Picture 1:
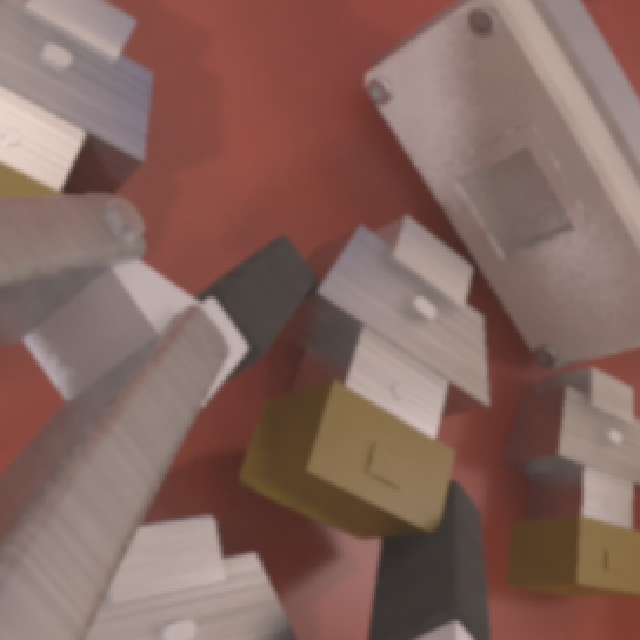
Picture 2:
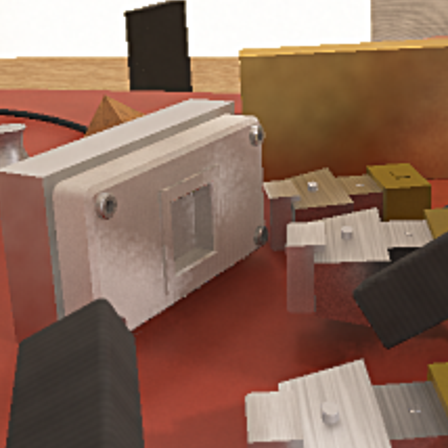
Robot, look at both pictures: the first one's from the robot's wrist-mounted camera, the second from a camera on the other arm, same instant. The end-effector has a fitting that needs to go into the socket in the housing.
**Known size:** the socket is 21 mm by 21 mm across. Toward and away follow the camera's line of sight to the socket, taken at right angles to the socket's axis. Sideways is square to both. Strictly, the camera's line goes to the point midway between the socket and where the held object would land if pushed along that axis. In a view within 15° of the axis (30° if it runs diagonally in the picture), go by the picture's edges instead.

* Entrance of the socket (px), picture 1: (513,205)
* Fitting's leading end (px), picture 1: (408,254)
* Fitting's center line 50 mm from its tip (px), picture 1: (341,490)
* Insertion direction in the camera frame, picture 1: [0.50, -0.56, 0.67]
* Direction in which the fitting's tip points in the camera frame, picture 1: [0.21, -0.86, 0.47]
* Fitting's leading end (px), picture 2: (287,266)
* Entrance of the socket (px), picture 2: (194,228)
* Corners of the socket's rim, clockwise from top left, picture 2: (171,203), (212,183), (215,250), (176,274)
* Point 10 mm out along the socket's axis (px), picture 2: (224,233)
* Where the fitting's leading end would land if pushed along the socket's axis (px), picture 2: (183,249)
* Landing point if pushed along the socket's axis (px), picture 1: (485,188)

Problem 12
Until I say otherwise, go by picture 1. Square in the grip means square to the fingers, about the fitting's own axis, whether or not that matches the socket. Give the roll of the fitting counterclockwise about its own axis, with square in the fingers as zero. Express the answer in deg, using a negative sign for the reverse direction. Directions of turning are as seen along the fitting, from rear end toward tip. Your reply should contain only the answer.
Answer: -2

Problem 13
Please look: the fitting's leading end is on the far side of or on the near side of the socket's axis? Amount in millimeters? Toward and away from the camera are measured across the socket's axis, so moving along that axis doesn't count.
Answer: Far side, 2.6 mm

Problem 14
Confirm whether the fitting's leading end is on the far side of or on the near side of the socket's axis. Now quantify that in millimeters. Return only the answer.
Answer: Far side, 2.6 mm

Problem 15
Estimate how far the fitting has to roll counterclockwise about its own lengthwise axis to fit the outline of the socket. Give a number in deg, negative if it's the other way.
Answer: +1

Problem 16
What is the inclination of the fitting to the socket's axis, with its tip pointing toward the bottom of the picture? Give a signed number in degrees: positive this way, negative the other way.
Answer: -26

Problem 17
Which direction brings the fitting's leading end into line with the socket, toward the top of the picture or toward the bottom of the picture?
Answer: Down
